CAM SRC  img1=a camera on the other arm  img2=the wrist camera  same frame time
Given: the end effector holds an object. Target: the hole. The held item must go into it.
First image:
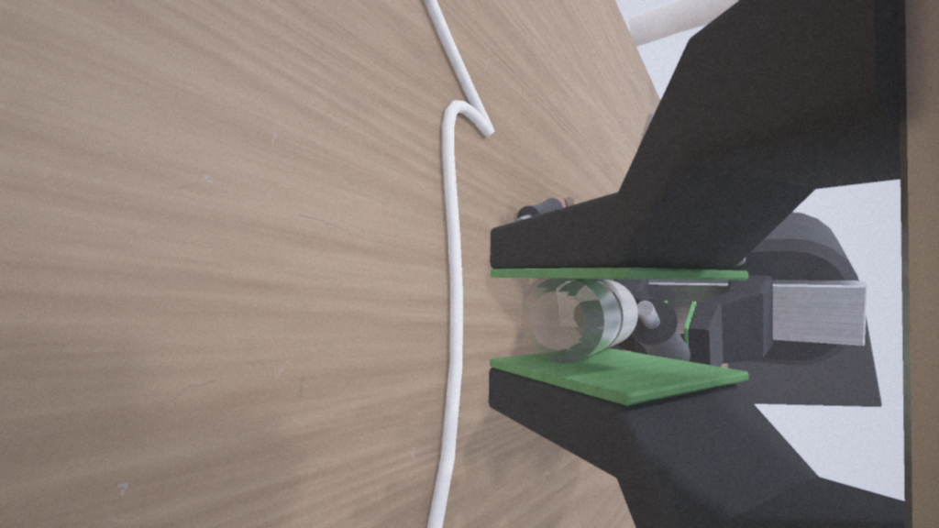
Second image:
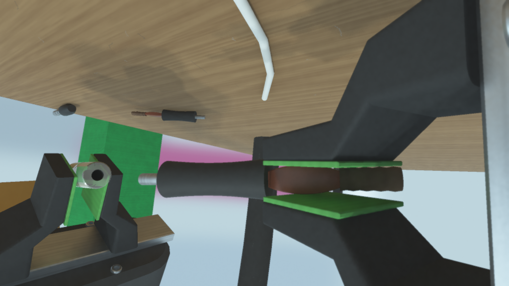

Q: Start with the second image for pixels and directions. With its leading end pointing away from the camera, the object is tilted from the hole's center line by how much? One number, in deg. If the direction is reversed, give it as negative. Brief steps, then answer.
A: If it were straight, the object would be seen about 29° from end-on
It's seen about 50° from end-on
Its back end leans 50 - 29 = 21° away from the camera, so its leading end points toward the camera
=> -21
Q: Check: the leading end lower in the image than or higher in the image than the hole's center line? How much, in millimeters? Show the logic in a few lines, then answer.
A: Leading end at (142, 179), hole at (97, 175)
Gap along the axis ≈ 33.4 mm
Pushed straight in, it lands at (99, 177)
Its miss has a component of 2.1 px down in the image
Scale that way ≈ 2.46 px/mm
Offset = 2.1 / 2.46 = 0.9 mm
=> Lower, 0.9 mm
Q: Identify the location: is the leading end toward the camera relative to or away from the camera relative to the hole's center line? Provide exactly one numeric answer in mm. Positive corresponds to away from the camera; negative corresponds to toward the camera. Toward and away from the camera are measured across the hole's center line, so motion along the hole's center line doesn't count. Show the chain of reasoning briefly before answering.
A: The second image: leading end at (142, 179), hole at (97, 175)
The first image: leading end at (644, 308), hole at (604, 312)
Let g be the gap along the axis, d the offset away from the second image's camera, and s the offset downward in the second image
s ≈ 0.9 mm
In the second image it looks 12.8 mm out along the axis: 0.37 g + 0.93 d - 0.01 s = 12.8
In the first image it looks 0.7 mm across the axis (down is positive): 0.99 d + 0.13 s = 0.7
Solving: g = 33.1 mm, d = 0.6 mm
=> 0.6
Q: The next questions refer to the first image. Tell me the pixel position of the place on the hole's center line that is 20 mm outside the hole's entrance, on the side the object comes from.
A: (628, 308)
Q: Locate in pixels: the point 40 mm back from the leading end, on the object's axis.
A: (667, 351)
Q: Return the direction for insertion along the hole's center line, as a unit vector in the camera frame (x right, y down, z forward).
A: [-0.50, -0.04, -0.87]
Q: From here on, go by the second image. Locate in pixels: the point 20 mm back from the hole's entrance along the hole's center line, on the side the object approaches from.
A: (121, 175)
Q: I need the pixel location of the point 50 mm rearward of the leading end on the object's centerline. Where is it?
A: (291, 179)
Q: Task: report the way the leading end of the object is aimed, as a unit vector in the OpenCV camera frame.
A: [-0.96, 0.04, 0.29]
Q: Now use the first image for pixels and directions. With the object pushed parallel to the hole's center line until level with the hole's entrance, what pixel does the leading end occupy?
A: (609, 315)
